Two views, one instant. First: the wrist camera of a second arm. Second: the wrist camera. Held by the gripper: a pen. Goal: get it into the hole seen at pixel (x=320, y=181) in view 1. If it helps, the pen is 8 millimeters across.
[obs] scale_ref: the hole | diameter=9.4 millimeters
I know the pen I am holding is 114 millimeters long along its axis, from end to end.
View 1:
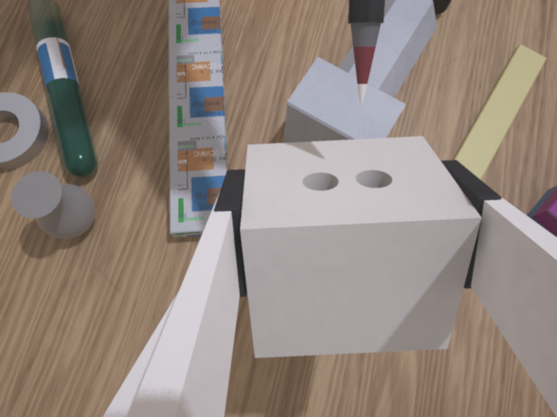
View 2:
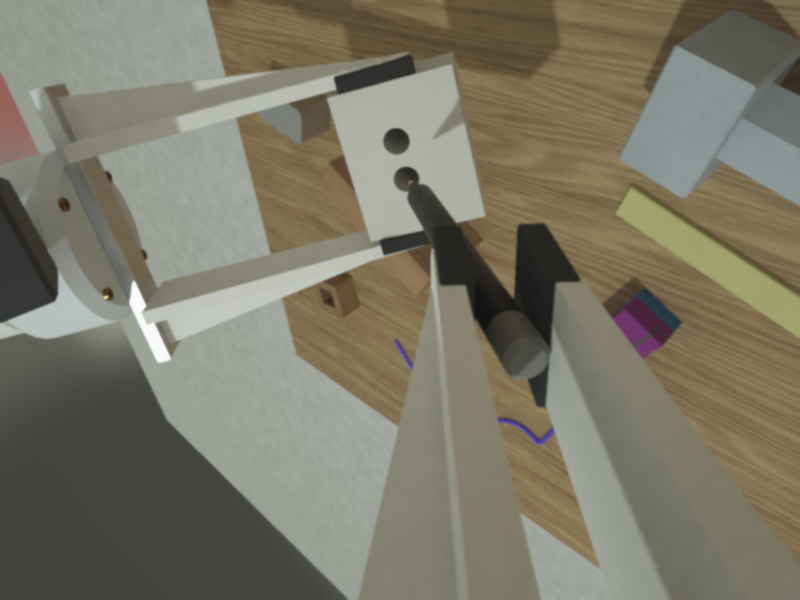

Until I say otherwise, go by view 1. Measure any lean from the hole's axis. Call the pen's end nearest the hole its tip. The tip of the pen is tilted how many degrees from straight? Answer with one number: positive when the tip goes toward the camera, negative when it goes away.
+14°

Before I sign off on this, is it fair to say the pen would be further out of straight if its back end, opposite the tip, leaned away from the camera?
Yes

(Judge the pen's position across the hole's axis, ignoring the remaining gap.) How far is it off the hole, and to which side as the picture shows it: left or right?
9 mm to the right

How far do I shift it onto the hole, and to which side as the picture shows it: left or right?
9 mm to the left

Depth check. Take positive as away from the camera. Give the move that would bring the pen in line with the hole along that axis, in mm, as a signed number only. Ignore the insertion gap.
-5

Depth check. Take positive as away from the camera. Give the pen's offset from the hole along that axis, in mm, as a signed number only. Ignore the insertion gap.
+5
